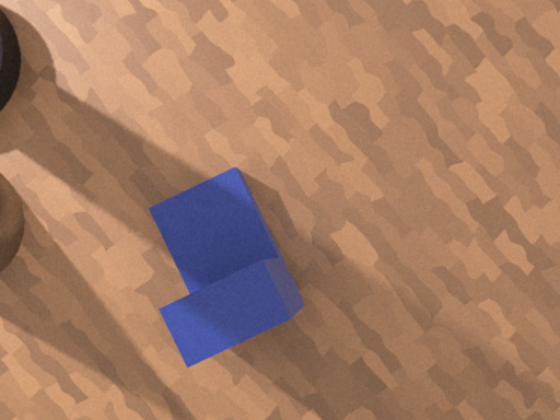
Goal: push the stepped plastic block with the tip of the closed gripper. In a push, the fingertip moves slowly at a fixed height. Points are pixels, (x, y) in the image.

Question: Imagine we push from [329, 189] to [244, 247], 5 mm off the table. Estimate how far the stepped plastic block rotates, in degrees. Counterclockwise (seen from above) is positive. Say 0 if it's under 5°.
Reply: 23
